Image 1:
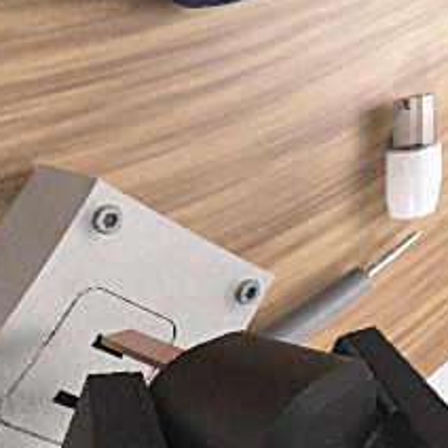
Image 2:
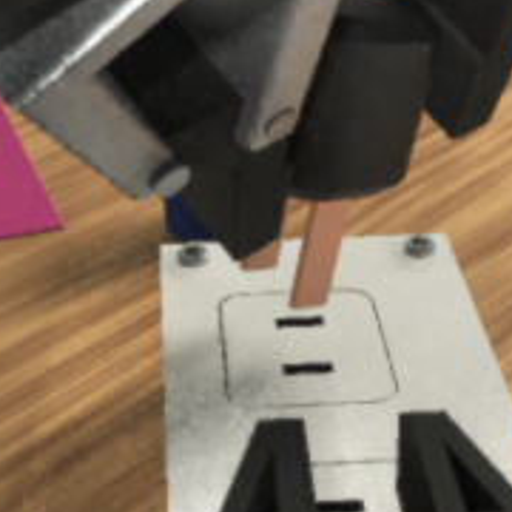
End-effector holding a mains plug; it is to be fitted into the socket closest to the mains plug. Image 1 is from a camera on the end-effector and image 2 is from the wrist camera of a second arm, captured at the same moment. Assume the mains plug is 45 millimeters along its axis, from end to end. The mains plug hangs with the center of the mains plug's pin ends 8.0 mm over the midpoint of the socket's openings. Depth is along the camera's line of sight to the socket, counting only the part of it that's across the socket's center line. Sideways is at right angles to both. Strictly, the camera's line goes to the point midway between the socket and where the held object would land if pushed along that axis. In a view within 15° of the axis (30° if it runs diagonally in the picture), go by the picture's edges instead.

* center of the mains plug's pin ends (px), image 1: [110, 367]
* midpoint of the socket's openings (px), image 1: [91, 374]
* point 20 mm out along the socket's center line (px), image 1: [145, 416]
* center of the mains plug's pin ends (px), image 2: [281, 287]
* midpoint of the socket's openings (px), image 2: [303, 344]
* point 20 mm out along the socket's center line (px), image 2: [306, 229]
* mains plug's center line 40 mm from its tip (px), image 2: [338, 28]
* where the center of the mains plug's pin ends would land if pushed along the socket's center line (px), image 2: [281, 331]
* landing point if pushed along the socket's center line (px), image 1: [90, 352]
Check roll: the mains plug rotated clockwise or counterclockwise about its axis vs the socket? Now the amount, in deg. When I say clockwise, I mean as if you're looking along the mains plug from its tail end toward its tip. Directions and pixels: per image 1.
counterclockwise, 31°
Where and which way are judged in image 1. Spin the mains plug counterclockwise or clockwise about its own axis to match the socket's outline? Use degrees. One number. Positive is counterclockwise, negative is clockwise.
-31
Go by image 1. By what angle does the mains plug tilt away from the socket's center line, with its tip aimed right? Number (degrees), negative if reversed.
-7
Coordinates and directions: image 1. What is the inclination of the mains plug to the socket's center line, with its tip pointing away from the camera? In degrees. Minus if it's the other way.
-10
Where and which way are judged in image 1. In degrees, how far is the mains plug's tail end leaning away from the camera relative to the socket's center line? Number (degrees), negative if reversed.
+10
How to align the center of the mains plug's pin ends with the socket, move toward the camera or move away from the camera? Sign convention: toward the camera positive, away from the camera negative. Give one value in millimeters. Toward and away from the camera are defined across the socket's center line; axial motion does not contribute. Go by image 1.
-3.8
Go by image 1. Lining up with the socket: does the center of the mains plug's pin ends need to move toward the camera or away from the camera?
away
